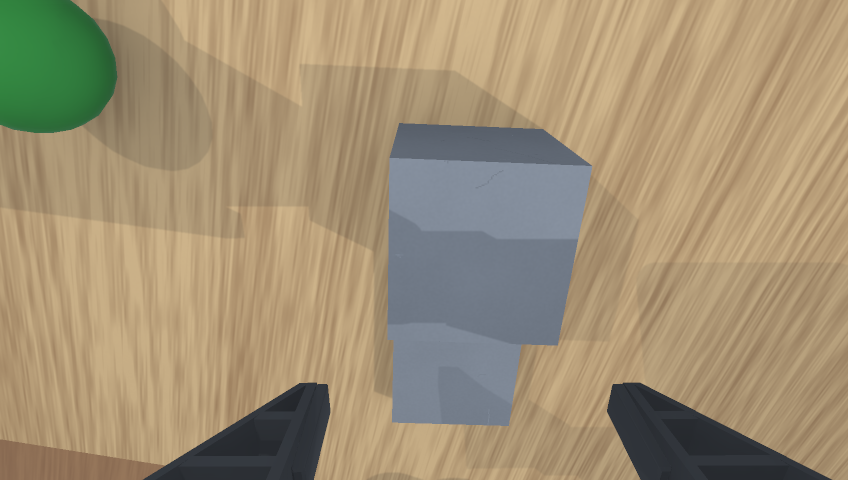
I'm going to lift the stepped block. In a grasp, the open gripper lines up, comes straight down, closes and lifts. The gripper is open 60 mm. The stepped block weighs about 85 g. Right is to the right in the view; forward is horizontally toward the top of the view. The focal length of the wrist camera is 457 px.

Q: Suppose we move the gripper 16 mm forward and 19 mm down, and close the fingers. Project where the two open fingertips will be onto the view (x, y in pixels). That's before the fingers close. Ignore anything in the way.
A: (337, 285) and (587, 285)

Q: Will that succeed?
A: Yes.
